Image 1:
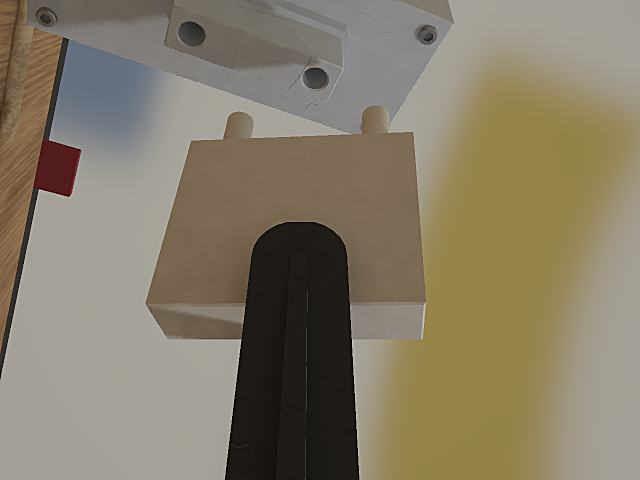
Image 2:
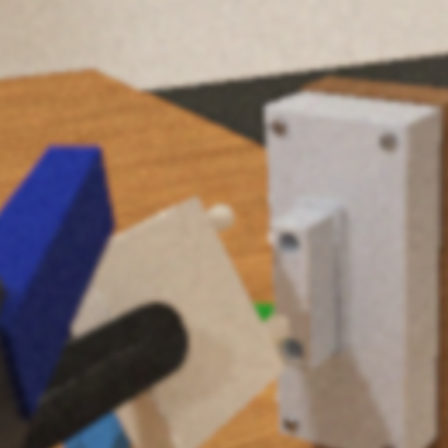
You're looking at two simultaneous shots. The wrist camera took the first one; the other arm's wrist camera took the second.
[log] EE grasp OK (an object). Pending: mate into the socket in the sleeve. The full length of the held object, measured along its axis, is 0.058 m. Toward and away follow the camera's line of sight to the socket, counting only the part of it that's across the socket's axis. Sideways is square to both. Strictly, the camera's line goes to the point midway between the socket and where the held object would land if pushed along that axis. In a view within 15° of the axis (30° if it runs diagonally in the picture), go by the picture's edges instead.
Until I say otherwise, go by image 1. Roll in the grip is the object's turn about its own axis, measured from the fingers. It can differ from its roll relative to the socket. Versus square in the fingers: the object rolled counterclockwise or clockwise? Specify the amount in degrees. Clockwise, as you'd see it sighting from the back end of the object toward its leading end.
5 degrees counterclockwise
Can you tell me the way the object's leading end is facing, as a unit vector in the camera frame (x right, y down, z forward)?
[0.05, -0.78, 0.62]
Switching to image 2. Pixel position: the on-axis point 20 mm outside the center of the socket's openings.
(250, 324)
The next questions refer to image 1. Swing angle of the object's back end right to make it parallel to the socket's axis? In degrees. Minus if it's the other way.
2
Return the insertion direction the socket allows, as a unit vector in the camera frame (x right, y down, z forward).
[0.02, -0.76, 0.65]
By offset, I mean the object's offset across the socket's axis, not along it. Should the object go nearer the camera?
Yes
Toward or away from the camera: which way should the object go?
Toward the camera
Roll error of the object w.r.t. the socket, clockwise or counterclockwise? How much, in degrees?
28 degrees counterclockwise
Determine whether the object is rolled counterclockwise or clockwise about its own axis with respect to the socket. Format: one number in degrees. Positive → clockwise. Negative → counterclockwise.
-28
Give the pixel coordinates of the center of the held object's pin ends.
(307, 117)
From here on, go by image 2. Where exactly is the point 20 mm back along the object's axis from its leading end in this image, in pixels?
(210, 299)
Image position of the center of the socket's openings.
(290, 298)
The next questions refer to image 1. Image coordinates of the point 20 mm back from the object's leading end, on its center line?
(301, 175)
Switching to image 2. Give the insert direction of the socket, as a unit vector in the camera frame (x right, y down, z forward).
[0.46, -0.29, 0.84]
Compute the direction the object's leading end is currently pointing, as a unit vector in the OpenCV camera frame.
[0.41, -0.32, 0.86]
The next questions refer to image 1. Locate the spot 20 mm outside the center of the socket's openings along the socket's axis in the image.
(247, 104)
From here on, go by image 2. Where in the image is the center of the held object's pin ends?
(252, 270)
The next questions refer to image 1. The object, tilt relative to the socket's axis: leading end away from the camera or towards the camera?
Towards
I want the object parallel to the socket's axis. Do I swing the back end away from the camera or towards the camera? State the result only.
Towards
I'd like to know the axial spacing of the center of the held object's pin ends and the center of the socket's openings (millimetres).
17.5
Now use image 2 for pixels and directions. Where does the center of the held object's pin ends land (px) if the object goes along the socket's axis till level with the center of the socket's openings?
(288, 249)
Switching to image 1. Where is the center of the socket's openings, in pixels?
(255, 57)
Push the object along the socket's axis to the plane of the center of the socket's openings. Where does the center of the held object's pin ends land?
(309, 76)
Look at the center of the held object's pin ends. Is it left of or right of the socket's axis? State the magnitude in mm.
14.6 mm right
